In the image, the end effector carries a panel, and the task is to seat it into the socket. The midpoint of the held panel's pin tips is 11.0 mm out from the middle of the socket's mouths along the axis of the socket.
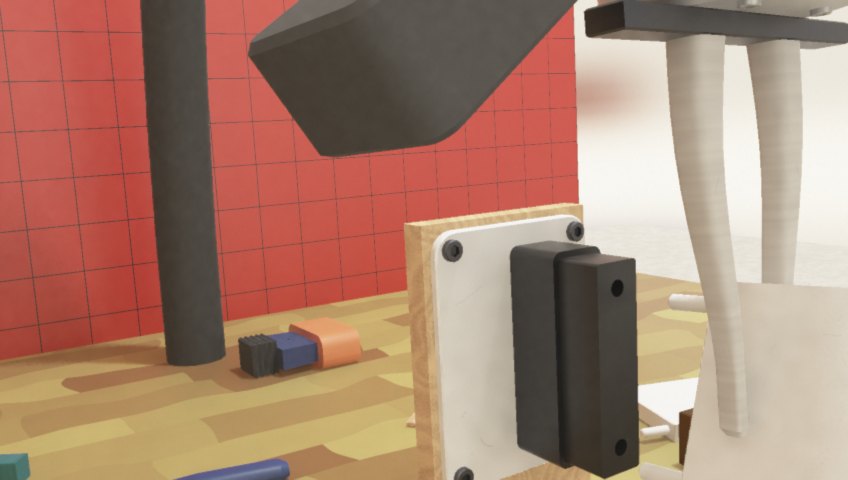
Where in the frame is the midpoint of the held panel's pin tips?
[657, 384]
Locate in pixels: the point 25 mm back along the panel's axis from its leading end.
[742, 399]
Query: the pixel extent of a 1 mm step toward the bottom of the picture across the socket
3.5
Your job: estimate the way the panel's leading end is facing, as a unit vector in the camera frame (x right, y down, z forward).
[-0.64, -0.01, 0.77]
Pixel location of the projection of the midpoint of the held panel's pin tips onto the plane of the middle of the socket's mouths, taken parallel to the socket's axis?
[626, 375]
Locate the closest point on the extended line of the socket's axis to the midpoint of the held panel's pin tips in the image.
[649, 377]
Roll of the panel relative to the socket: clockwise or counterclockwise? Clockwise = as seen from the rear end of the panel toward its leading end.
Clockwise
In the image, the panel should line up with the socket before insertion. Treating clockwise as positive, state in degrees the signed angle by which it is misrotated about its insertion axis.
+24°
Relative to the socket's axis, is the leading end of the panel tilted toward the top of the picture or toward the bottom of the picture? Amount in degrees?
6 degrees down
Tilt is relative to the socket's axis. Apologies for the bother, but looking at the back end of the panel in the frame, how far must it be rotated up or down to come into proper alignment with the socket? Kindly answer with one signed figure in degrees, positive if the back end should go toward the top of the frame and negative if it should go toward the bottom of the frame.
-6°
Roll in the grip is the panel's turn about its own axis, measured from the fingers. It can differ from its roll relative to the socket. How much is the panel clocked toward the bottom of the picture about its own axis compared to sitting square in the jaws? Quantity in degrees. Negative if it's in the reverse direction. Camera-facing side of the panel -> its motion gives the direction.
-24
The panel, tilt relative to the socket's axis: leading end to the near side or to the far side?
Near side
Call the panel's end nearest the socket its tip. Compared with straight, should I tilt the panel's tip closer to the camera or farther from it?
Farther from the camera.
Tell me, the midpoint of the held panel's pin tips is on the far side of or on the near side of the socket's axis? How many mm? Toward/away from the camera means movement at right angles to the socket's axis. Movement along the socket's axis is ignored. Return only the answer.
3.8 mm to the far side
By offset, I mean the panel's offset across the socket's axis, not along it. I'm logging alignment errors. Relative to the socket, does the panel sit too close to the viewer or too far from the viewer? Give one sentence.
It sits too far from the viewer.
